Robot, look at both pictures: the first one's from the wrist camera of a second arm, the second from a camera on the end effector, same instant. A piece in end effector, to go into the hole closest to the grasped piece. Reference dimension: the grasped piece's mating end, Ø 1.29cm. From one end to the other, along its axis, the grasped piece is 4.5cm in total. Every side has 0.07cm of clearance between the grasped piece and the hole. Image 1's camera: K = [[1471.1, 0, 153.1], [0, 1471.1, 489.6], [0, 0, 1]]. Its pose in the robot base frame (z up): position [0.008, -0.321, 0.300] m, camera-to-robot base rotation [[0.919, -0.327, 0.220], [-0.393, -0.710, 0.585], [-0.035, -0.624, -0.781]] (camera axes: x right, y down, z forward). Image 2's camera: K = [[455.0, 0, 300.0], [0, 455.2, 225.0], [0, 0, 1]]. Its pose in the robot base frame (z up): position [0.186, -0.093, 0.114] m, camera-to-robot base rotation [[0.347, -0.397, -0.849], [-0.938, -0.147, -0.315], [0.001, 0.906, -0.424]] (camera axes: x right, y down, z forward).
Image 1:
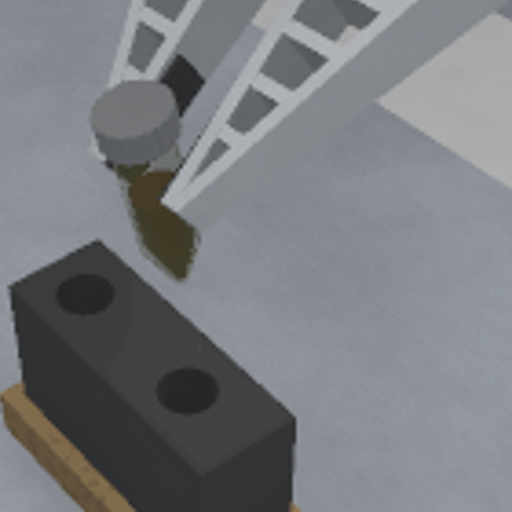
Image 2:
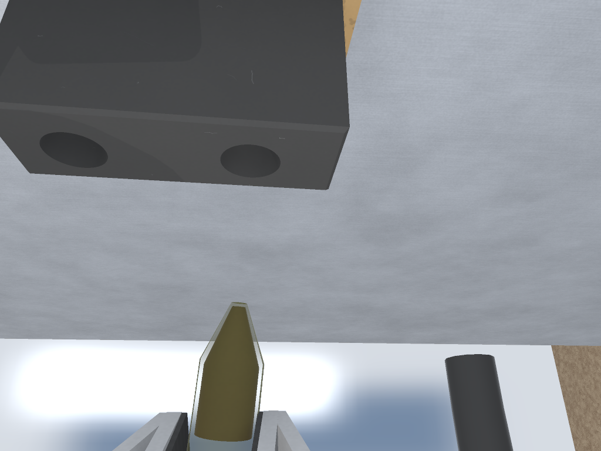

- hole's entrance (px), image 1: (187, 390)
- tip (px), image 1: (181, 278)
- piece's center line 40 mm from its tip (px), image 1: (138, 131)
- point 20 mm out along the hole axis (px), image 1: (185, 328)
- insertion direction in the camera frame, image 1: [0.03, 0.62, 0.78]
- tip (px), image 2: (239, 303)
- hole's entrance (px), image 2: (250, 162)
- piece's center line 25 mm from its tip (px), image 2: (223, 434)
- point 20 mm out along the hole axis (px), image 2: (246, 239)
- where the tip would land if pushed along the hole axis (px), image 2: (247, 162)
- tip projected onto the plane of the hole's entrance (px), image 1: (184, 389)

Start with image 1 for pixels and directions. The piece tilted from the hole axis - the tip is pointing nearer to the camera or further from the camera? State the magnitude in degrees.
further, 2.9 deg

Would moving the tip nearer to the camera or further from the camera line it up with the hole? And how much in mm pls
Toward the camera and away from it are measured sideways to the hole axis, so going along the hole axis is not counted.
nearer, 0.4 mm

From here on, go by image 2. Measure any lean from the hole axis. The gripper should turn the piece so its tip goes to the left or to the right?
So the tip goes to the left.

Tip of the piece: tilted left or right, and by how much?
Right by 3.7°
